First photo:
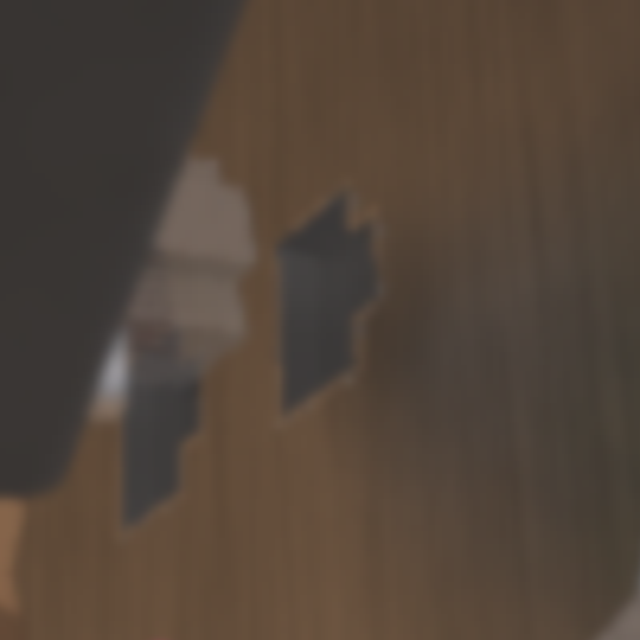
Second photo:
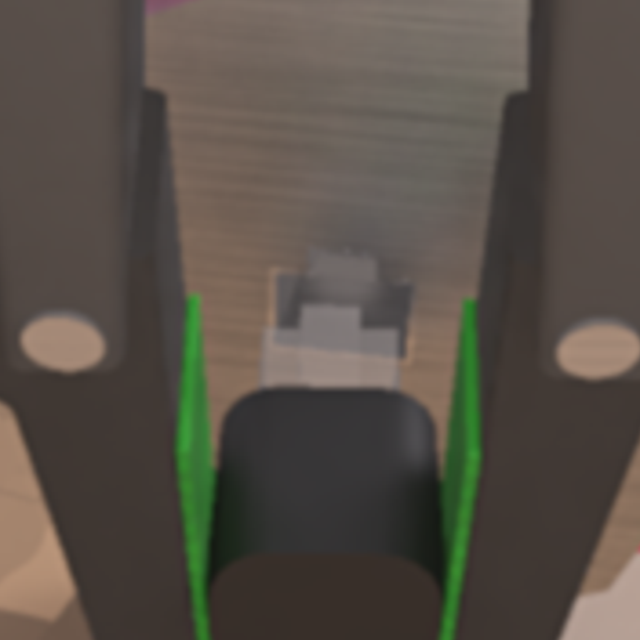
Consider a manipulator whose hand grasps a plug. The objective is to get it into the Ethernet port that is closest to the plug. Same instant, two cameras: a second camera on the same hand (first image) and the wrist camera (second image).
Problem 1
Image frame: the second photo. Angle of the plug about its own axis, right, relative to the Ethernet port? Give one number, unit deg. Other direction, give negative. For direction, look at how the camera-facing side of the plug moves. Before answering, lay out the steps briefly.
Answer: Across its leading end, its midline runs from [263, 359] to [395, 361]
Matched to the Ethernet port, that would run from [263, 357] to [395, 362]
So it's rolled about 1° left
Answer: -1
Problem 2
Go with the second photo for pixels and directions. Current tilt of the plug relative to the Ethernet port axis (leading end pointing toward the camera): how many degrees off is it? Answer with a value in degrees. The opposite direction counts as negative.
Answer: +1
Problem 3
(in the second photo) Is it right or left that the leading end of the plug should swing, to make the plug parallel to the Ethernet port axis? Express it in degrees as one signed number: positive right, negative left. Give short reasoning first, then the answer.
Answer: Leading end at [329, 360]
30 mm back along its center line: [325, 573]
If it were straight, that would be at [269, 550]
The difference has a component of 60.2 px right
At about 13.42 px/mm, that's 60.2 / 13.42 = 4.5 mm
Its tail end leans asin(4.5 / 30) = 9° that way, so its leading end points left
Answer: +9
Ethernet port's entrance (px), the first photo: [315, 303]
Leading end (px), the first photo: [205, 275]
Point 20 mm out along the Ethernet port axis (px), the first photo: [17, 206]
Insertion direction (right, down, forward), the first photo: [0.92, 0.26, 0.29]
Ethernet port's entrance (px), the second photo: [341, 316]
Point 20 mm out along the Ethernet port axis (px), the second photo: [306, 426]
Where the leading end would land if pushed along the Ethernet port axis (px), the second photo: [341, 323]
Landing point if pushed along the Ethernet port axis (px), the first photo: [308, 308]
